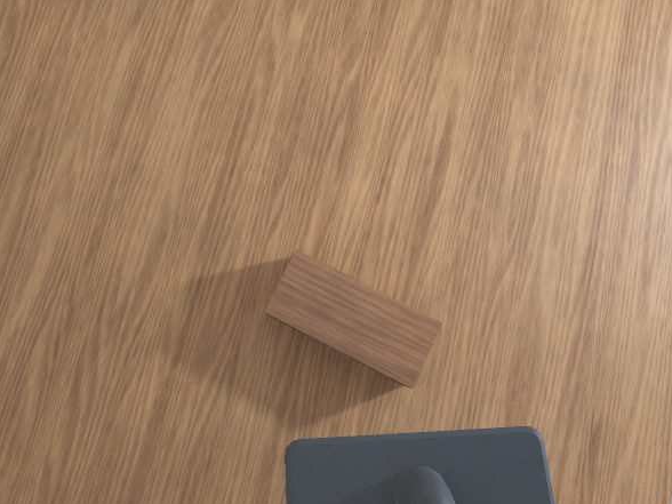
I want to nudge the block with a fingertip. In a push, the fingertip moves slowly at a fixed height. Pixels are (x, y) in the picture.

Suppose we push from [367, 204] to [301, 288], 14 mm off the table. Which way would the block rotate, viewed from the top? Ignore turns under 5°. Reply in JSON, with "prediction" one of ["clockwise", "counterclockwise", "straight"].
{"prediction": "counterclockwise"}
